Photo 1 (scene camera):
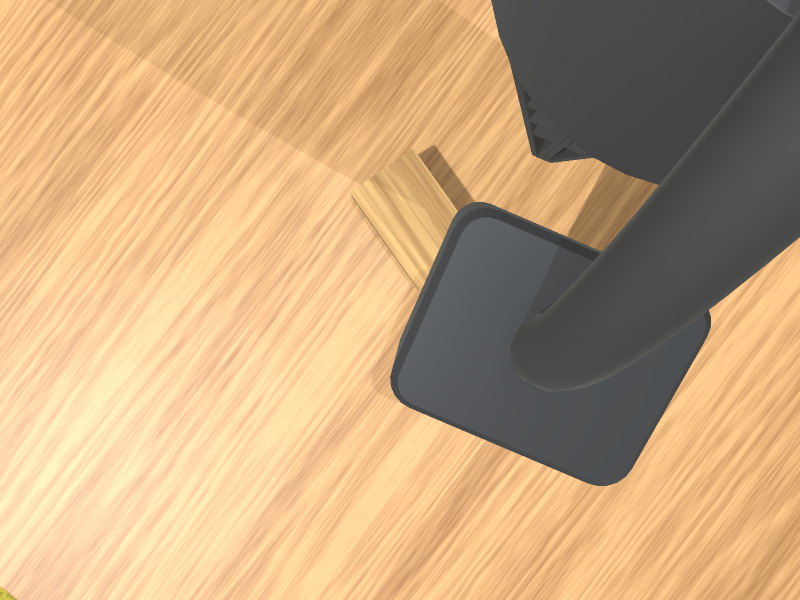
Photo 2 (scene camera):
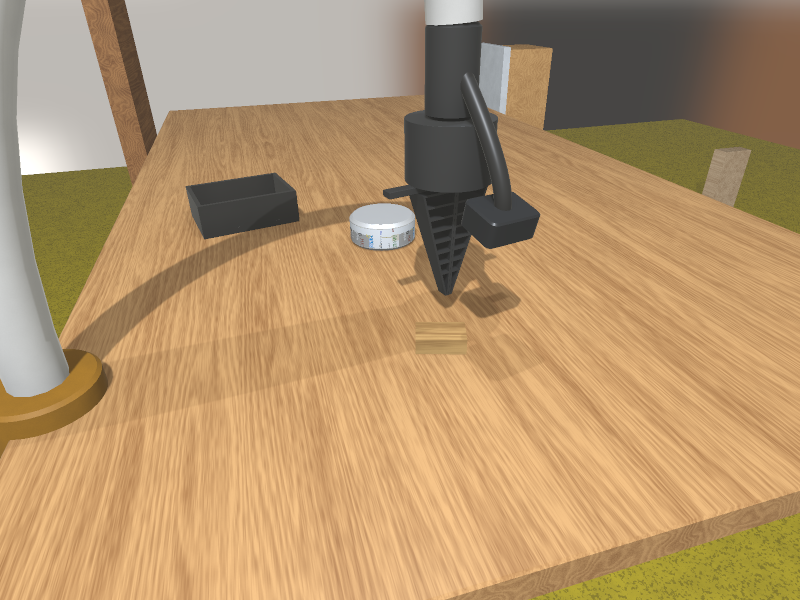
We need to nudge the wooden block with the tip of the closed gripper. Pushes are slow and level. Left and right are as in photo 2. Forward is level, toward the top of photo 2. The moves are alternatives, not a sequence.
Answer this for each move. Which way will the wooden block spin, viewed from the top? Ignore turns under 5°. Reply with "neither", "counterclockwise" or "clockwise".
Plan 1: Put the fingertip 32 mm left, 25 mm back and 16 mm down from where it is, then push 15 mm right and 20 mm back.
counterclockwise
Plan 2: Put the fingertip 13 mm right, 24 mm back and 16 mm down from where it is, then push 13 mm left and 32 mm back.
clockwise
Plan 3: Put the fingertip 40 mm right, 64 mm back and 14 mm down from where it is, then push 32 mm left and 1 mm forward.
clockwise
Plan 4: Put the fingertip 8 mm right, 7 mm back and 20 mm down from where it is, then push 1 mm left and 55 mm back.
clockwise
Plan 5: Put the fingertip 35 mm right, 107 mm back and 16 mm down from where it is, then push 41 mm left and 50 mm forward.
counterclockwise
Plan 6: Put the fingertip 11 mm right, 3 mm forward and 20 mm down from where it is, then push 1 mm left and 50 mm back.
clockwise
